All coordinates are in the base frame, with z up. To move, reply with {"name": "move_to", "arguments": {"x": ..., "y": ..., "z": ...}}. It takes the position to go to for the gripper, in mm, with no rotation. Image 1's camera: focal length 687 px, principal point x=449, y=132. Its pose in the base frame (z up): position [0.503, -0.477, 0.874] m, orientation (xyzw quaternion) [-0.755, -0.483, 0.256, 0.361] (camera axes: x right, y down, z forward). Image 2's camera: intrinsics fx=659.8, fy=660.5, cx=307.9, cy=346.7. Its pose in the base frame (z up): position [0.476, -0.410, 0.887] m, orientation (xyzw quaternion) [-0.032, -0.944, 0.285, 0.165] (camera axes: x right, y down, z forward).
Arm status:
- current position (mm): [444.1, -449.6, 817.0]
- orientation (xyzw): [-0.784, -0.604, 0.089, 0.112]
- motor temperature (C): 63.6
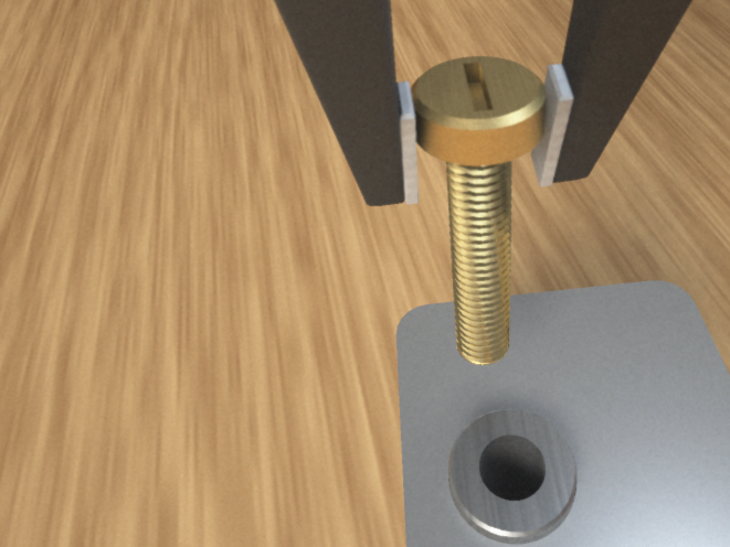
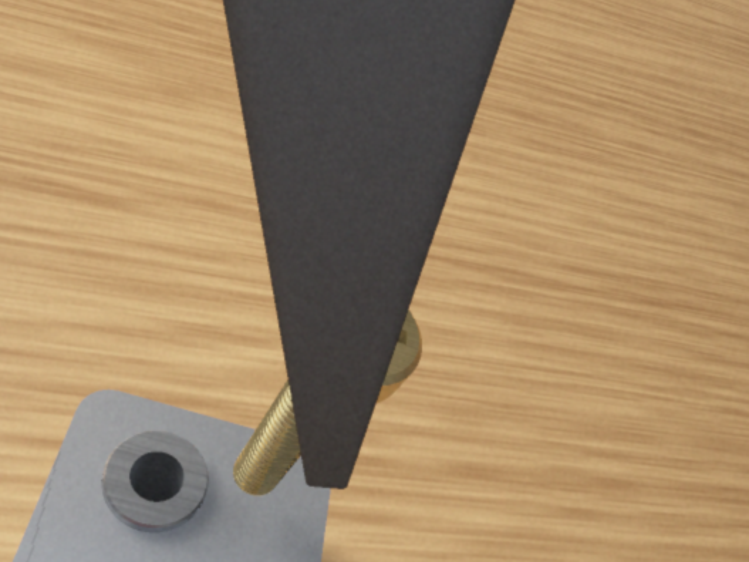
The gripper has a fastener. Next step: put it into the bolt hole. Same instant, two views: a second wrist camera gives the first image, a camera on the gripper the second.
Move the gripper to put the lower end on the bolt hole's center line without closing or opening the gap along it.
{"name": "move_to", "arguments": {"x": 459.1, "y": -452.5, "z": 817.0}}
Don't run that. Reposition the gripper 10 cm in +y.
{"name": "move_to", "arguments": {"x": 444.1, "y": -349.6, "z": 817.0}}
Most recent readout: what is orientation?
[-0.784, -0.604, 0.089, 0.112]
